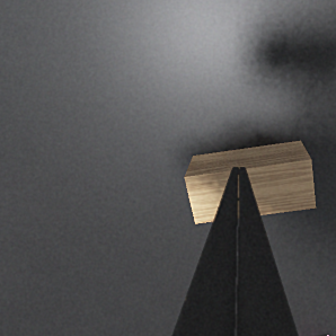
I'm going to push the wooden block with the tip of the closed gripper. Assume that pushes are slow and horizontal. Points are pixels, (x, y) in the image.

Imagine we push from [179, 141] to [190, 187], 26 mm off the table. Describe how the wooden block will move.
It slides, and turns counterclockwise by about 15° (seen from above).

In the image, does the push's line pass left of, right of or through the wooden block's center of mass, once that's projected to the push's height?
Left of it

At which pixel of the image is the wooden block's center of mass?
[250, 180]
